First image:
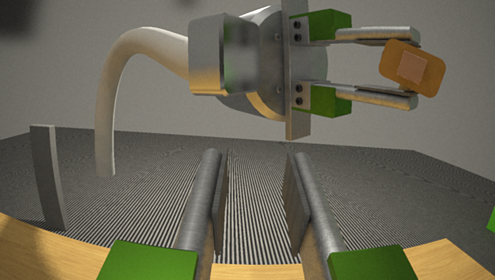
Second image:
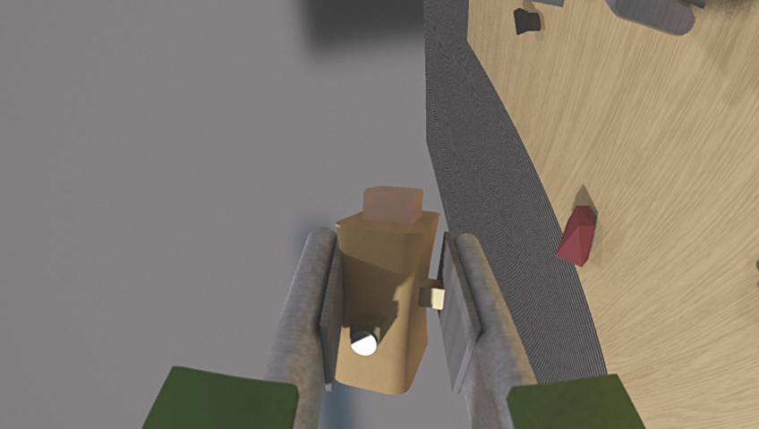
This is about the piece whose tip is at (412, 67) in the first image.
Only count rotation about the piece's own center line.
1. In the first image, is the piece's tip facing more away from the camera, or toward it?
Toward
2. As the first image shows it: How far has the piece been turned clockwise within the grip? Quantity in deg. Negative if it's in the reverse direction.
18
